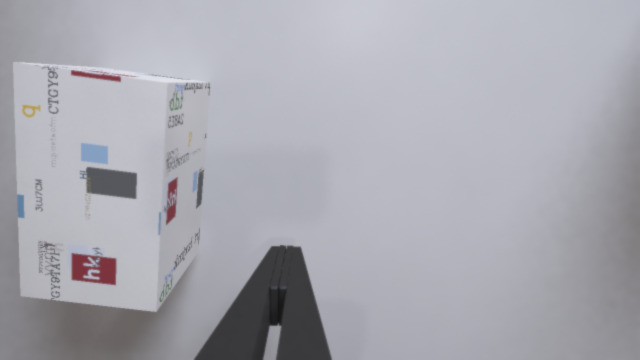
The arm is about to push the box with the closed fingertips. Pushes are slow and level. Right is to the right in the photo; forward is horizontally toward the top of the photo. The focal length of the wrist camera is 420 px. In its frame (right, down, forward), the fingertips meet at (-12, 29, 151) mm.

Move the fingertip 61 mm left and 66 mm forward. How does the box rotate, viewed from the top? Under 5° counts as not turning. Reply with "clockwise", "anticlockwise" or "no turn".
anticlockwise

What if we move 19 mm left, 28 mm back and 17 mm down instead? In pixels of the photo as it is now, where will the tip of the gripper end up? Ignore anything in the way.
(244, 307)
